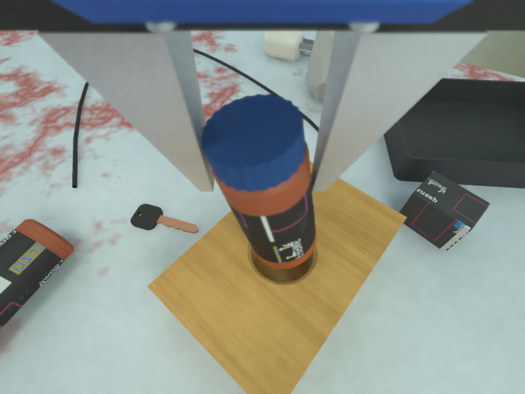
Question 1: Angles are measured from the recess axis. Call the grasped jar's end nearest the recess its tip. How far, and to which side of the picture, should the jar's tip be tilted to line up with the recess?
11° to the left

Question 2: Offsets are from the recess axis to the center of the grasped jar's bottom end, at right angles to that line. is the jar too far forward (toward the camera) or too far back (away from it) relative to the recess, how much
too far back, 2.0 mm

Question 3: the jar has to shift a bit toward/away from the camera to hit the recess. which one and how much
toward, 2.0 mm

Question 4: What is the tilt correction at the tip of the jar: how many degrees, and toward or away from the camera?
3° toward the camera

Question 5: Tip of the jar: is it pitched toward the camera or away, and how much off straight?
Away, 3°
